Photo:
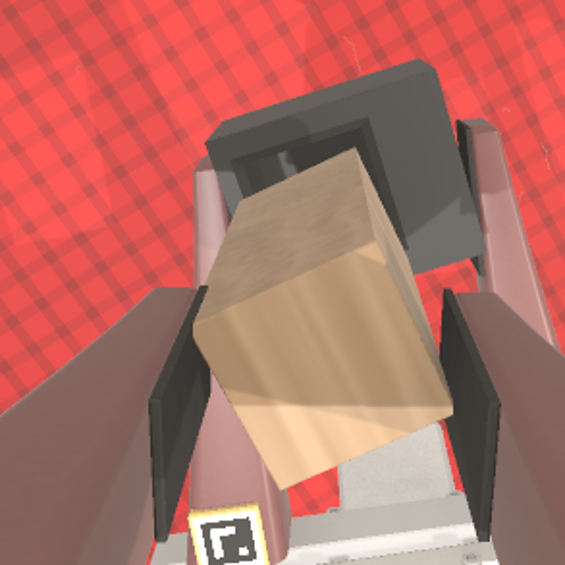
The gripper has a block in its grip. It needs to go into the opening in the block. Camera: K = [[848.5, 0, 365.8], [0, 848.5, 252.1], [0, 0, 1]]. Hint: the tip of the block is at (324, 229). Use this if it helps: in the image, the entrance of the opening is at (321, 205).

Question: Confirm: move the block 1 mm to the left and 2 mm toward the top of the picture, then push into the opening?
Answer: No. Roll the block 7.7 degrees clockwise, as seen from its rear end. Then make that move, and slide it straight in.
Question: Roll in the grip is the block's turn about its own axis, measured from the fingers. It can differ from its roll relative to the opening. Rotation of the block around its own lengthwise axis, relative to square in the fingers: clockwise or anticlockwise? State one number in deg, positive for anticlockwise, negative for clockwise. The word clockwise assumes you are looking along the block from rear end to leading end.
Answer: +26.7
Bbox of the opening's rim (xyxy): [242, 128, 397, 279]
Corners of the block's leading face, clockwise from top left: (239, 201), (355, 146), (407, 257), (296, 308)
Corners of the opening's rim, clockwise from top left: (242, 166), (361, 128), (397, 243), (282, 279)
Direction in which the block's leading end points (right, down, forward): [-0.05, -0.28, 0.96]
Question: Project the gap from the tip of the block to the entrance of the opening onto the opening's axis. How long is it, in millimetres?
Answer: Unclear from nearly end-on: about 5 to 24 mm. A side view would settle it.
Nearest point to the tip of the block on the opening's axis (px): (320, 219)
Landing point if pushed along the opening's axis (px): (325, 215)
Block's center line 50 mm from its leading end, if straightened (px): (323, 322)
